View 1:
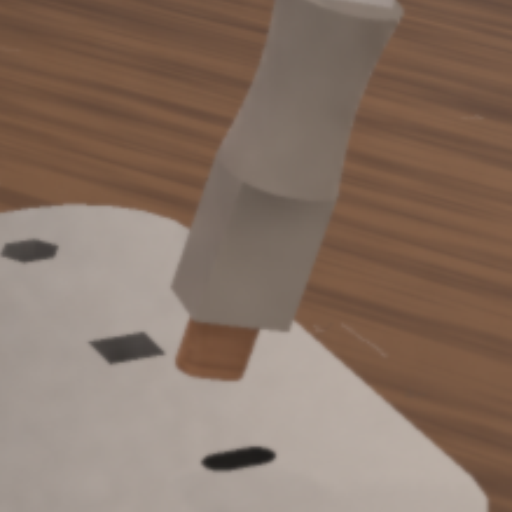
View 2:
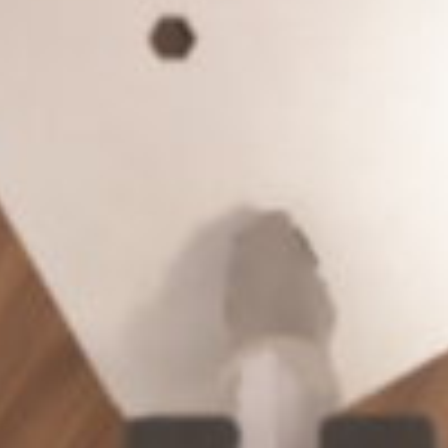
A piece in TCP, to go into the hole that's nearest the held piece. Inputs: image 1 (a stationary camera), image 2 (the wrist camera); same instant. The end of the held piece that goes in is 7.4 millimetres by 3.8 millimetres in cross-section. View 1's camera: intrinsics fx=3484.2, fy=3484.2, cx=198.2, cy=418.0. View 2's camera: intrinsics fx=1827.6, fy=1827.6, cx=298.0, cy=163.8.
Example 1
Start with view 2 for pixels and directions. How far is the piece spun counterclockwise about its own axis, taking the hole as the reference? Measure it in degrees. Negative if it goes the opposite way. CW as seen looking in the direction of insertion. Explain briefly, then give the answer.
Across its tip, its midline runs from (264, 243) to (293, 229)
Matched to the hole, that would run from (264, 243) to (293, 228)
So it's rolled about 2° clockwise
So: -2

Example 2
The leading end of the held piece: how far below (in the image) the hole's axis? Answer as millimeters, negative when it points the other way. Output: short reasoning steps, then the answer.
Tip at (279, 236), hole at (294, 254)
Gap along the axis ≈ 10.4 mm
Pushed straight in, it lands at (280, 231)
Its miss has a component of 22.9 px up in the image
Scale that way ≈ 8.15 px/mm
Offset = 22.9 / 8.15 = 2.8 mm
So: -2.8

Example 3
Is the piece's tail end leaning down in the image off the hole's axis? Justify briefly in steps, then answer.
Tip at (279, 236)
50 mm back along its center line: (280, 436)
If it were straight, that would be at (271, 269)
The difference has a component of 170.9 px down in the image
At about 11.05 px/mm, that's 170.9 / 11.05 = 15.5 mm
Its tail end leans asin(15.5 / 50) = 18° that way, so its tip points up in the image
So: yes

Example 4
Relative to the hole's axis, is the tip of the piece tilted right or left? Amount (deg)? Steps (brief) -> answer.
Tip at (279, 236)
50 mm back along its center line: (280, 436)
If it were straight, that would be at (271, 269)
The difference has a component of 8.5 px right
At about 11.07 px/mm, that's 8.5 / 11.07 = 0.8 mm
Its tail end leans asin(0.8 / 50) = 1° that way, so its tip points left
So: left, 1°
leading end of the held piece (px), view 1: (208, 370)
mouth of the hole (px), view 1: (238, 458)
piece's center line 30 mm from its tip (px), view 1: (304, 98)
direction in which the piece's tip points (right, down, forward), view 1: [-0.30, 0.85, 0.42]
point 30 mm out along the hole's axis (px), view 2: (293, 273)
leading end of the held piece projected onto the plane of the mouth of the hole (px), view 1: (209, 465)
